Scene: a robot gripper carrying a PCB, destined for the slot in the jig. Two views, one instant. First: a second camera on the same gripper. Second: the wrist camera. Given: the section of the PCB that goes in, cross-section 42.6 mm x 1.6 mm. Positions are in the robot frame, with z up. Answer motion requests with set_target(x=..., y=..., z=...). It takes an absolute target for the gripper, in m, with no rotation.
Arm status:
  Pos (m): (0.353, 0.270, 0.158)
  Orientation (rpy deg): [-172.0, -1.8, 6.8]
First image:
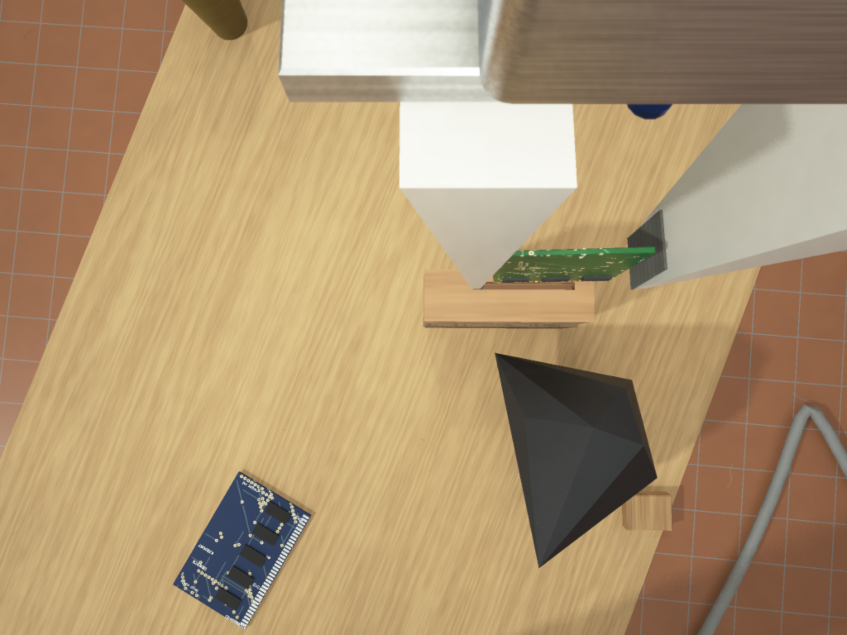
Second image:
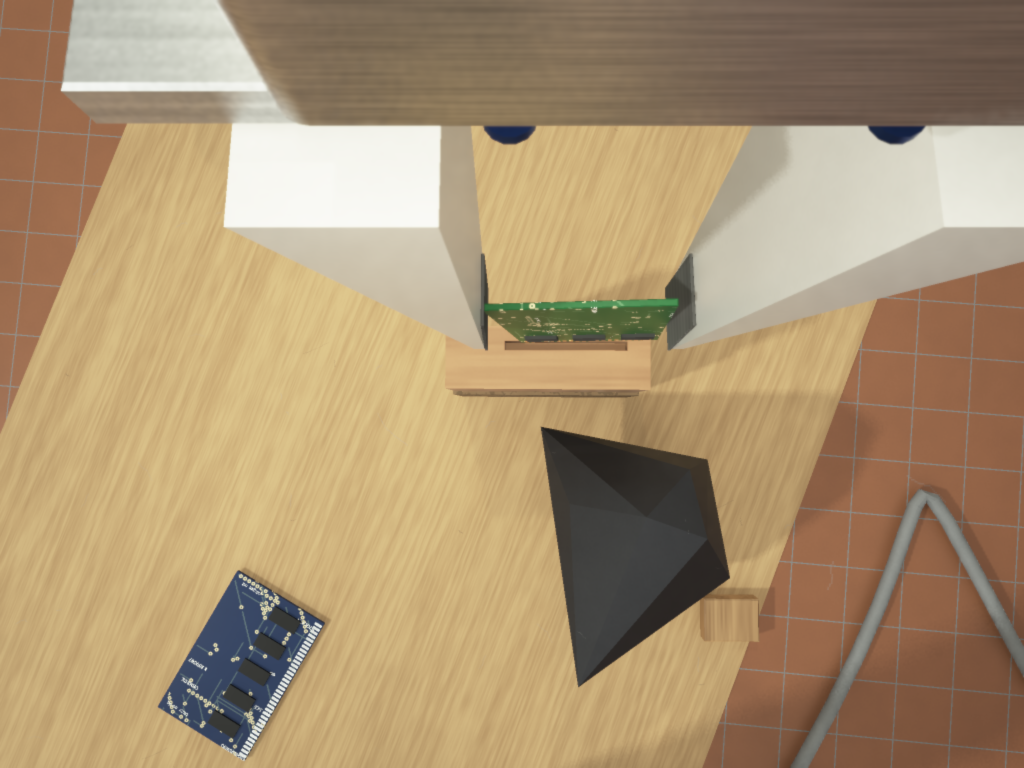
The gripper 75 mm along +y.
set_target(x=0.353, y=0.345, z=0.158)
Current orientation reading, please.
[-172.0, -1.8, 6.8]
